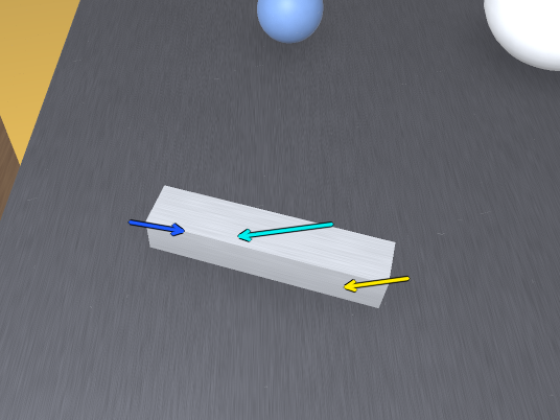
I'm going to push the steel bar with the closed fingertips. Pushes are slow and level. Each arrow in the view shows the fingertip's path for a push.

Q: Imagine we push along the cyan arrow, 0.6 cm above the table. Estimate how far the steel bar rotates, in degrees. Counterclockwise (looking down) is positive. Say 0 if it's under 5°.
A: 7
